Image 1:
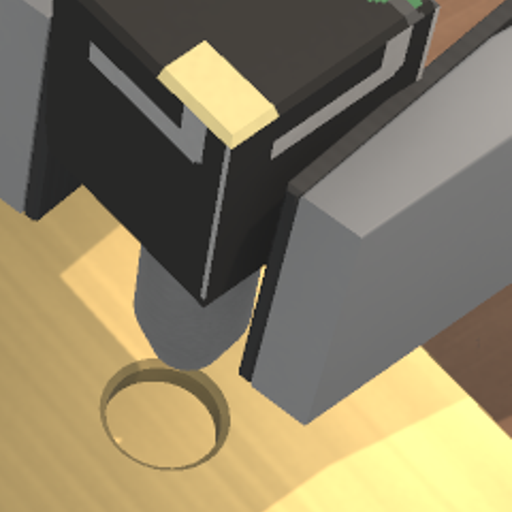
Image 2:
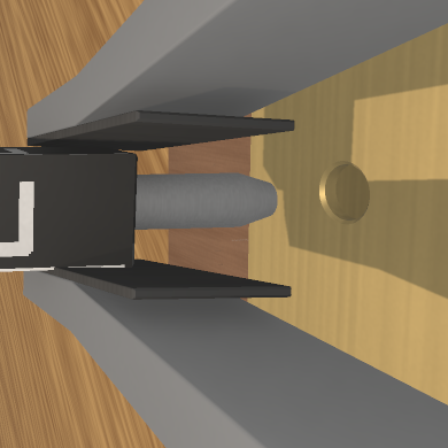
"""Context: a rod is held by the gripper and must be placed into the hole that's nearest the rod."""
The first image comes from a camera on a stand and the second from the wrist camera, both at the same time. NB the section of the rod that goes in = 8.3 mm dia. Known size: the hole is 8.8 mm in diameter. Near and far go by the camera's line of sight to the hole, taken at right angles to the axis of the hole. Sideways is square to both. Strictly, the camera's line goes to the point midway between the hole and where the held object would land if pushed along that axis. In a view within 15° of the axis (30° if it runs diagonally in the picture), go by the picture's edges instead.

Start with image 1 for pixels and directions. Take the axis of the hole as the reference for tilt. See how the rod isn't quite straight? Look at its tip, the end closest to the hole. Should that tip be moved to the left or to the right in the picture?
Left

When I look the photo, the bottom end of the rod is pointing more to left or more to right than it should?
right

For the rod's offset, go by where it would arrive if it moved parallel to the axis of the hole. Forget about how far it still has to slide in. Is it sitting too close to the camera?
Yes

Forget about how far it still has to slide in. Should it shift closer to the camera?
No

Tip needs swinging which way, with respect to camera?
Toward the camera.

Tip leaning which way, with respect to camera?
Away from the camera.

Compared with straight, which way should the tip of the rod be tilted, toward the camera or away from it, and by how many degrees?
Toward the camera, 4.2°
